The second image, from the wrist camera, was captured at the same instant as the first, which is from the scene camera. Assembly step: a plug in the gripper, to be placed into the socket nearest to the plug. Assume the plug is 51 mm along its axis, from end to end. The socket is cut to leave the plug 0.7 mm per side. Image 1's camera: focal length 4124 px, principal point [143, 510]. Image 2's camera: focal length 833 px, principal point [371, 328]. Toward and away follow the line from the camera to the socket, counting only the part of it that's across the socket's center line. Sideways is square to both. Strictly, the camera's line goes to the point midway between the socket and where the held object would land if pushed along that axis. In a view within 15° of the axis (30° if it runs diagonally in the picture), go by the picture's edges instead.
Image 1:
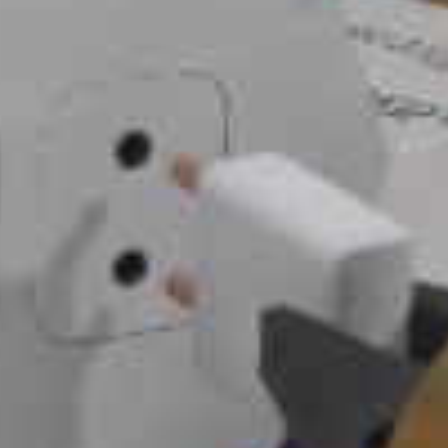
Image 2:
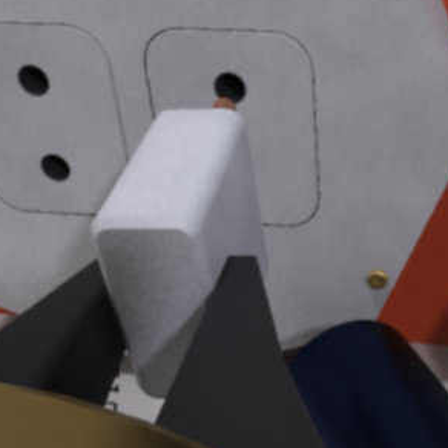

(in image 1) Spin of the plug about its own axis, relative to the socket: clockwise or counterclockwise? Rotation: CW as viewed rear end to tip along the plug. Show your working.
Across its tip, its midline runs from [173, 295] to [177, 154]
Matched to the socket, that would run from [171, 295] to [179, 153]
So it's rolled about 2° counterclockwise
Answer: Counterclockwise
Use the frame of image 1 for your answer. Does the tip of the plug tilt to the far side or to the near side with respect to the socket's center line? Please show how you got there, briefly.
If it were straight, the plug would be seen about 35° from end-on
It's seen about 40° from end-on
Its rear end leans 40 - 35 = 5° to the far side, so its tip points to the near side
Answer: Near side
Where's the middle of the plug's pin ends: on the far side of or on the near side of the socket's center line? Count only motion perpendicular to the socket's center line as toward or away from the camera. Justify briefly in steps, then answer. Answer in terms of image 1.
Image 1: tip at [175, 225], socket at [131, 209]
Image 2: tip at [233, 154], socket at [235, 134]
Let g be the gap along the axis, d the offset away from image 1's camera, and s the offset downward in image 1
s ≈ -1.3 mm
In image 1 it looks 6.9 mm out along the axis: 0.57 g + 0.82 d = 6.9
In image 2 it looks 1.7 mm across the axis (right is positive): 1.0 d + 0.01 s = 1.7
Solving: g = 9.6 mm, d = 1.7 mm
Answer: Far side
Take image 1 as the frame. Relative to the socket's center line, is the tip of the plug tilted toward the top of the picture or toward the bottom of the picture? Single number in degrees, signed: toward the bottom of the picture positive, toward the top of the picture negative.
-1
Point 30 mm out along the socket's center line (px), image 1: [231, 269]
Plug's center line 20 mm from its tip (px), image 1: [248, 271]
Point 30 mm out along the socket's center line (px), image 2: [190, 203]
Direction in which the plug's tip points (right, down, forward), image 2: [0.07, -0.64, 0.77]
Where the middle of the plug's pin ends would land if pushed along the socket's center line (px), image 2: [245, 134]
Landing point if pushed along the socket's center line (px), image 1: [144, 206]
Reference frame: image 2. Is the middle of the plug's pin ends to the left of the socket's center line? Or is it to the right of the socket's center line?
Right
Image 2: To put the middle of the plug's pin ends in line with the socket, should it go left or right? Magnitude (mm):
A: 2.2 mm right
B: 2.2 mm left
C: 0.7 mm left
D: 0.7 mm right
B
